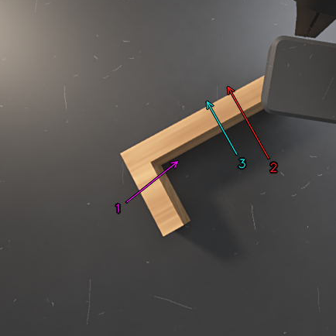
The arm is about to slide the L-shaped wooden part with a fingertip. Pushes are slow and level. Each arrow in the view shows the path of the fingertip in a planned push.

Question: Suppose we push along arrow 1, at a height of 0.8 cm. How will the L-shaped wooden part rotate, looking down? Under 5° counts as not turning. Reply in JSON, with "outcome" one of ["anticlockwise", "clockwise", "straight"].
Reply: {"outcome": "straight"}
